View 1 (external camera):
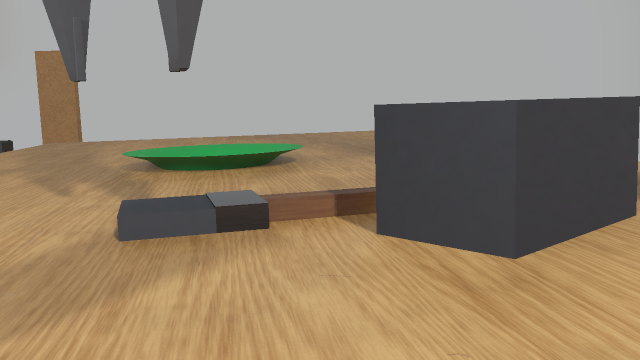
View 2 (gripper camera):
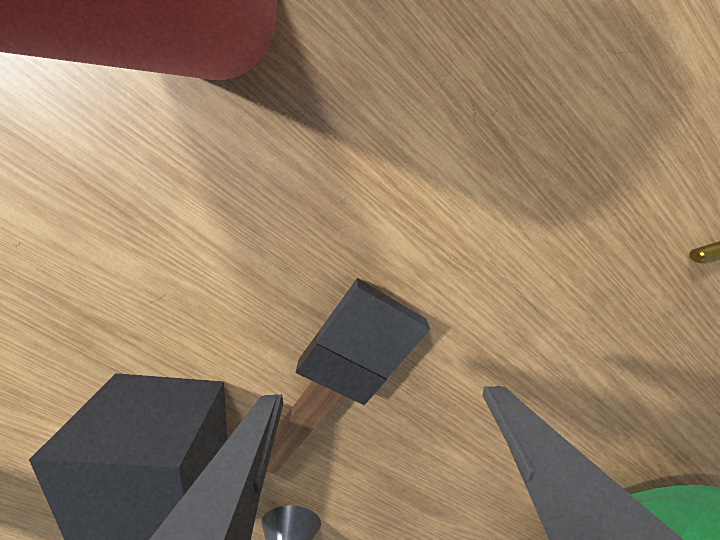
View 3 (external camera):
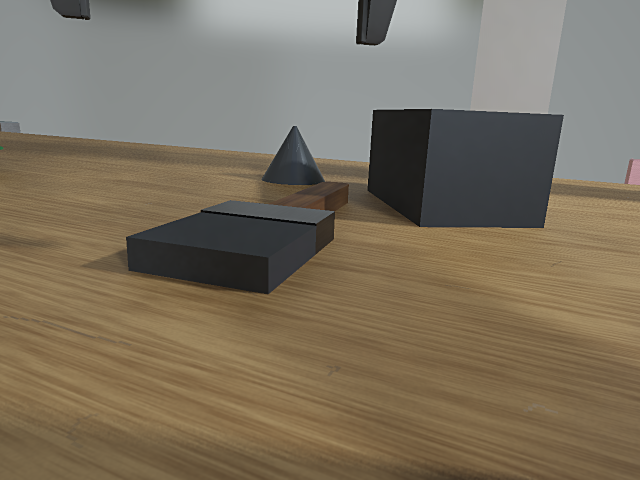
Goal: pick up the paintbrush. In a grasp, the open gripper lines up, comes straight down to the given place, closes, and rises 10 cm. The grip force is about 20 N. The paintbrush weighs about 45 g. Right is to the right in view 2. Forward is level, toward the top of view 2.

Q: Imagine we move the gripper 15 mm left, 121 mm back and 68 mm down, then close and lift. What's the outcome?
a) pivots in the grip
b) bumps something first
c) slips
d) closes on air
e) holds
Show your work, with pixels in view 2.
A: Open fingertips: [297, 450] and [399, 445]
Their height above the table: 9 mm
Way in: a finger hits the paintbrush at [293, 452].
Answer: b

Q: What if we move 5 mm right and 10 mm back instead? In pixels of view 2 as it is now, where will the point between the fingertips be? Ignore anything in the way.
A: [394, 412]

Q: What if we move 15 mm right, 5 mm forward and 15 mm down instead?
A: [415, 357]

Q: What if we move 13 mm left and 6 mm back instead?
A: [348, 406]

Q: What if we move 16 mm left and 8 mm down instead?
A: [341, 379]
